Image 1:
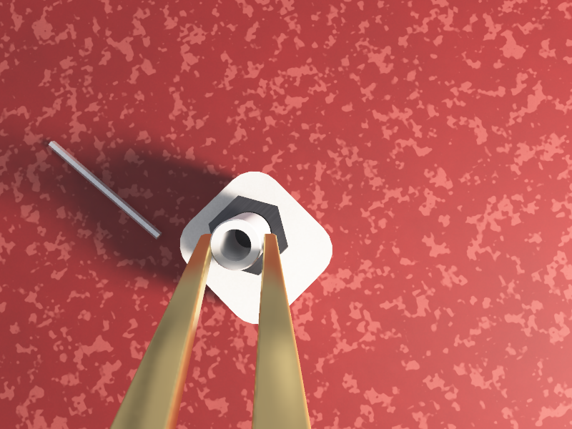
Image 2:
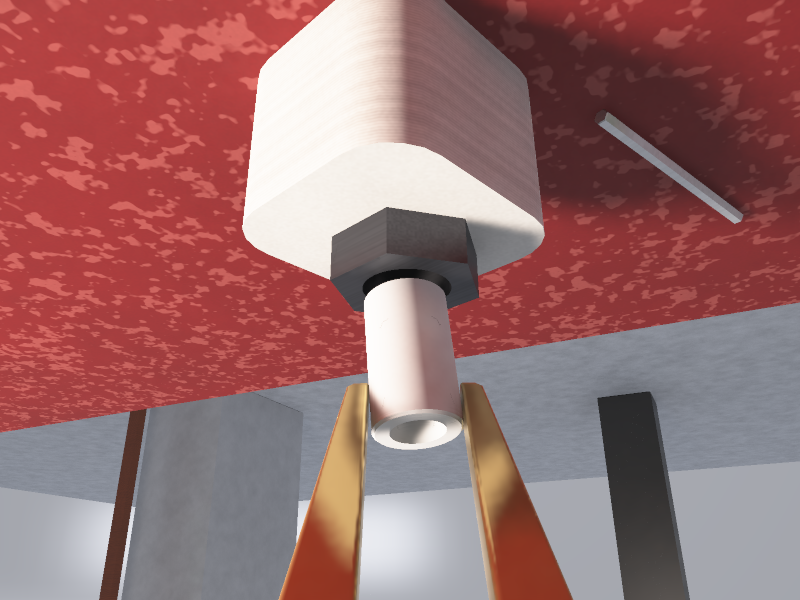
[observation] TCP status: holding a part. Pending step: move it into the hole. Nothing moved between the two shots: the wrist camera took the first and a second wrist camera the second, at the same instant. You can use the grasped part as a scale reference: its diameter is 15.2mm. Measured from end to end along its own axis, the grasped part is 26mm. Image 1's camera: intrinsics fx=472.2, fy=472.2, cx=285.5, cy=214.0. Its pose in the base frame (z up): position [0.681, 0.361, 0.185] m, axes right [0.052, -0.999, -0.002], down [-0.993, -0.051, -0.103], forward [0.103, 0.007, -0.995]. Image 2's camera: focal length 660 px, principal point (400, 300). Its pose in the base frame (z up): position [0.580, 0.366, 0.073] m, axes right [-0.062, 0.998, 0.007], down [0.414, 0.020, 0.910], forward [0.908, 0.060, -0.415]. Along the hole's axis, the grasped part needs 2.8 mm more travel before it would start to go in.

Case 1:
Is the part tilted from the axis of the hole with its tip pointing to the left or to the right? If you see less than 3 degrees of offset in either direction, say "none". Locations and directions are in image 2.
left

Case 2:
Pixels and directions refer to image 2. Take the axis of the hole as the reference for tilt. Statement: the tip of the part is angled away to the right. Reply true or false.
false

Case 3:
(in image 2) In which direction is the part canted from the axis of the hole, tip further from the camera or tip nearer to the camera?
further

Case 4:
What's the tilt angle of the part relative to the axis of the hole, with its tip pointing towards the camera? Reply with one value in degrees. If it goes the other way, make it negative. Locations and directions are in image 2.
-10.4
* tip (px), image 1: (248, 234)
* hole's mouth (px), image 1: (248, 235)
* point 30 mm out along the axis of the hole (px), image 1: (239, 228)
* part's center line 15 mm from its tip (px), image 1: (241, 240)
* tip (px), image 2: (404, 302)
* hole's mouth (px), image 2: (406, 289)
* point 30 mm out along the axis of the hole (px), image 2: (408, 450)
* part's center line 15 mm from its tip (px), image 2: (412, 374)
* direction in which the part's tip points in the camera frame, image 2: [-0.08, -0.82, 0.57]
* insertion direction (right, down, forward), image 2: [-0.01, -0.91, 0.41]
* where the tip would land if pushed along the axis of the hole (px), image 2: (404, 289)
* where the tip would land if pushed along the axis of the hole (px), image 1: (249, 234)

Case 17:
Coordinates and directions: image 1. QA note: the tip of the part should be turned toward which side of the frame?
Left

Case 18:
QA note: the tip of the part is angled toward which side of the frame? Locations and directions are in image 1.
Right
